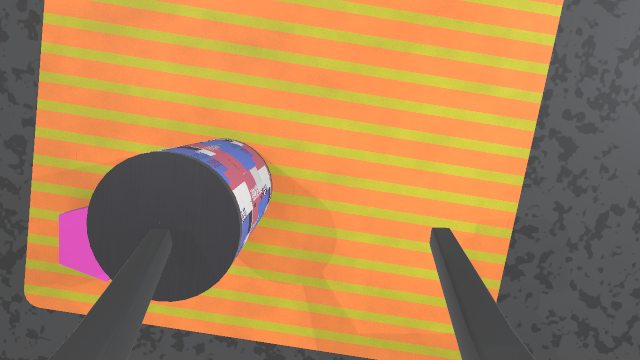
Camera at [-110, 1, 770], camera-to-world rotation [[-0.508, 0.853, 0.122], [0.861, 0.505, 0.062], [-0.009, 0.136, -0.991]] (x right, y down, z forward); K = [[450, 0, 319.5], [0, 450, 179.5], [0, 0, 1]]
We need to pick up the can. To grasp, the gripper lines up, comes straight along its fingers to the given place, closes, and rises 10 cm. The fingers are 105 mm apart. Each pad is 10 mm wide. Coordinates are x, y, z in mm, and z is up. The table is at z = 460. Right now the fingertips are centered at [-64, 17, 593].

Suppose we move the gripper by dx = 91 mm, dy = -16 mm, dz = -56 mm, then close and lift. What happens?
The fingers miss it, and close on air.

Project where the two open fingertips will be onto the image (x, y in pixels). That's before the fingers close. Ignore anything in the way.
[101, 334] and [291, 333]

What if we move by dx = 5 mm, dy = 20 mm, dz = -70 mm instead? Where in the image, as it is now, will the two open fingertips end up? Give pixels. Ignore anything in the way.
[240, 229] and [426, 227]

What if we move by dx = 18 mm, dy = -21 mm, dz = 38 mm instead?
[47, 280] and [371, 279]

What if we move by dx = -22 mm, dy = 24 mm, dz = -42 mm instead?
[263, 201] and [476, 199]

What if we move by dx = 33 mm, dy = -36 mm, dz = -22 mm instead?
[83, 245] and [312, 244]

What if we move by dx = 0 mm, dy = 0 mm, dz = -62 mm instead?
[209, 206] and [403, 205]

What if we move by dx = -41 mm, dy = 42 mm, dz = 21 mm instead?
[310, 215] and [608, 213]

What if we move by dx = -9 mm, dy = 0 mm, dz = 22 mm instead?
[162, 230] and [459, 228]

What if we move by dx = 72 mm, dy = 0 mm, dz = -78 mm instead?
[158, 303] and [334, 303]
